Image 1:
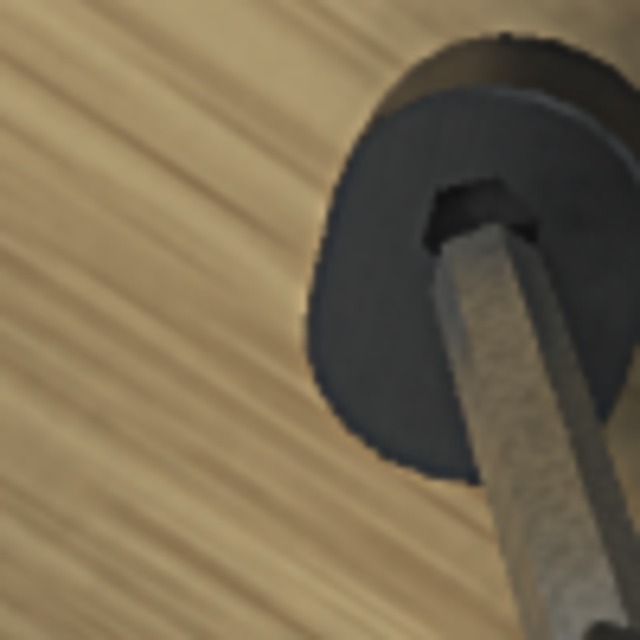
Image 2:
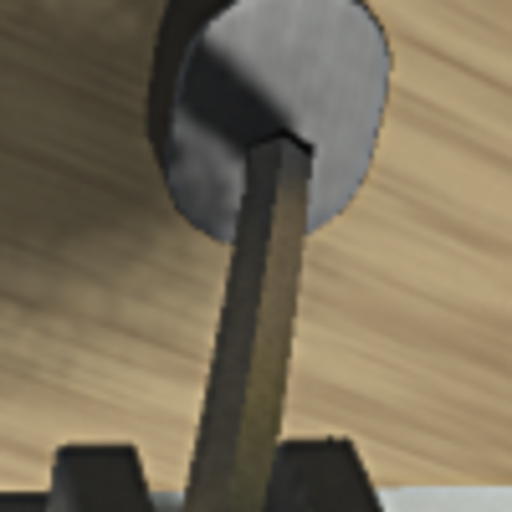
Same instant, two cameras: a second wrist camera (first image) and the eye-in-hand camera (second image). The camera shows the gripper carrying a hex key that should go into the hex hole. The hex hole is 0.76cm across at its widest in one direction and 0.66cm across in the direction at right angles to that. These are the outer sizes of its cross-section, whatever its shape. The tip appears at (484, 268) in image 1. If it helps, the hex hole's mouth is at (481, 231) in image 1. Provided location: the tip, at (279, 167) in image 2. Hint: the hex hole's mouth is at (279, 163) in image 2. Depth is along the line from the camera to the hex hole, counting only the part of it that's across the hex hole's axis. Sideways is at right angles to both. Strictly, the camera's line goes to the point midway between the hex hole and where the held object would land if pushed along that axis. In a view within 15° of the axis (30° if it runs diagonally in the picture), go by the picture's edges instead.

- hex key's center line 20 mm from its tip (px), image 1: (545, 466)
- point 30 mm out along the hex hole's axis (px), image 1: (374, 498)
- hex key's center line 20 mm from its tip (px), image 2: (262, 283)
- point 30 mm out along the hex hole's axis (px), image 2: (375, 361)
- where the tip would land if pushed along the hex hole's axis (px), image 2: (272, 153)
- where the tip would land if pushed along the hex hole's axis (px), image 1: (491, 250)
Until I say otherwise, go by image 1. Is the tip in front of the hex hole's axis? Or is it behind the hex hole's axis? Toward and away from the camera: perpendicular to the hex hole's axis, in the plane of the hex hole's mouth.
behind
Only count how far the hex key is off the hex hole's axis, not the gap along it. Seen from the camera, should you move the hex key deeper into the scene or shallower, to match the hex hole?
Shallower
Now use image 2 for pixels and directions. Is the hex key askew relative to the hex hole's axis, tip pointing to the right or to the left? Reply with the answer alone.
right
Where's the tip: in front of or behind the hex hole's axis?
in front
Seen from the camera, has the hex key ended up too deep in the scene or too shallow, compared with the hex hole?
Too shallow
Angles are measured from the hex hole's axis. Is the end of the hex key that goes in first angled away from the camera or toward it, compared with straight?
away
